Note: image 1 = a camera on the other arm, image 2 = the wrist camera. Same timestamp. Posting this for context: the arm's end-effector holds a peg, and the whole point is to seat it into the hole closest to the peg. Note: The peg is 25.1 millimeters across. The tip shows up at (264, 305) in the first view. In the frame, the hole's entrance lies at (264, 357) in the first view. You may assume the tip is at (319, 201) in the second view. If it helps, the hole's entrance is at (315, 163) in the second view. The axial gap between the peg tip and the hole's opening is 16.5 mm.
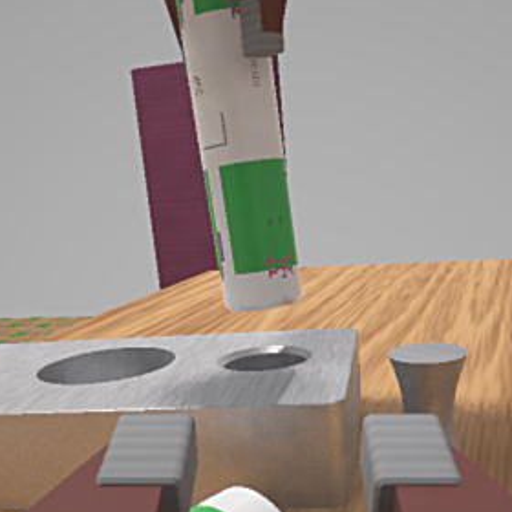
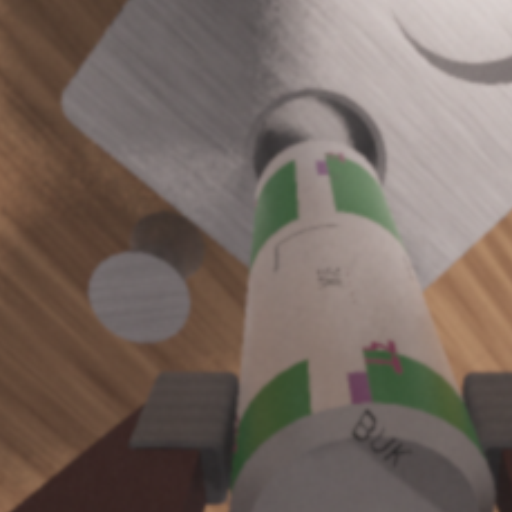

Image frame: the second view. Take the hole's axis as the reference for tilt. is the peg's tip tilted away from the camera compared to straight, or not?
yes
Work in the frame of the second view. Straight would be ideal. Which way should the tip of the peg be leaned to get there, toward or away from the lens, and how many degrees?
Toward the lens, 1.5°
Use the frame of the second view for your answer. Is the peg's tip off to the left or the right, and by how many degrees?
The left, 4.4°
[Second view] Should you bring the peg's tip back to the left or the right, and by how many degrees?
The right, 4.4°
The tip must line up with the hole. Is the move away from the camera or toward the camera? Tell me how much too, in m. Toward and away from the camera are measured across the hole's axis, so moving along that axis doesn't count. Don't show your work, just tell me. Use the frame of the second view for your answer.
toward, 0.002 m
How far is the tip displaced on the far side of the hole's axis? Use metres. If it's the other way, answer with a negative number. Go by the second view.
0.002
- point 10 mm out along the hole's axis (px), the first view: (261, 327)
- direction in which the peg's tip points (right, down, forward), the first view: [0.14, 0.96, 0.25]
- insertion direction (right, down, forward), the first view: [0.08, 0.95, 0.31]
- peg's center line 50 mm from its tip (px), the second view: (334, 311)
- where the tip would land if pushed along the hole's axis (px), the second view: (321, 175)
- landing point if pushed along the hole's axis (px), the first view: (268, 355)
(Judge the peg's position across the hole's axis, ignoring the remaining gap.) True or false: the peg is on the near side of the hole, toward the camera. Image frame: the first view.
False
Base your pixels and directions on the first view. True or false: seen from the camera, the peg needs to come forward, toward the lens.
True
